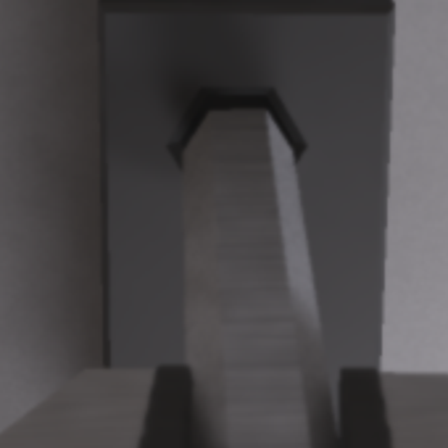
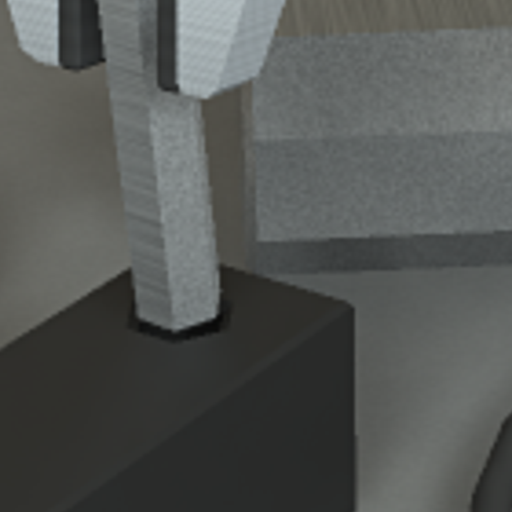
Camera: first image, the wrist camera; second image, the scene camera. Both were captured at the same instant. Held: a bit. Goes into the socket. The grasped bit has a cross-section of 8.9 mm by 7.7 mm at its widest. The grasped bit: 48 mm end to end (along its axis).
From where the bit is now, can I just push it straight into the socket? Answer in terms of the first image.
Not yet. Tilt the bit's tail end 2 deg left and 9 deg to the near side, pivoting on its tip. Then guide it straight in.

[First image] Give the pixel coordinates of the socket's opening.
(236, 145)

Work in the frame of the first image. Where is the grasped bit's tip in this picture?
(237, 148)

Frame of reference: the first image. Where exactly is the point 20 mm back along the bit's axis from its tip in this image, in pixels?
(249, 294)

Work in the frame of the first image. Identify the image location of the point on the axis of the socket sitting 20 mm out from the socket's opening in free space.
(237, 249)

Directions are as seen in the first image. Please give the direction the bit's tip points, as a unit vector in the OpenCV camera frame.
[-0.08, -0.40, 0.91]

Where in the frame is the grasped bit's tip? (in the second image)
(180, 308)

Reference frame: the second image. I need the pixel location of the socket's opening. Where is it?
(180, 314)

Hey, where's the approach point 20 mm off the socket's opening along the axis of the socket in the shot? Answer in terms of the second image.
(172, 129)

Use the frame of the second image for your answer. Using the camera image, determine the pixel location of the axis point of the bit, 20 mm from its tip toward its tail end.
(160, 137)

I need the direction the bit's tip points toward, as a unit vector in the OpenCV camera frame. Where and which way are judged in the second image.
[0.08, 0.84, 0.53]

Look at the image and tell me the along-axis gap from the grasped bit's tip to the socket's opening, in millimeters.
0.7

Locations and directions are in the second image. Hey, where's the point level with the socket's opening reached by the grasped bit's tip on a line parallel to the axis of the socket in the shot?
(180, 315)

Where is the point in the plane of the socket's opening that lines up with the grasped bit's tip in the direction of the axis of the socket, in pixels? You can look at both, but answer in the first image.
(237, 145)
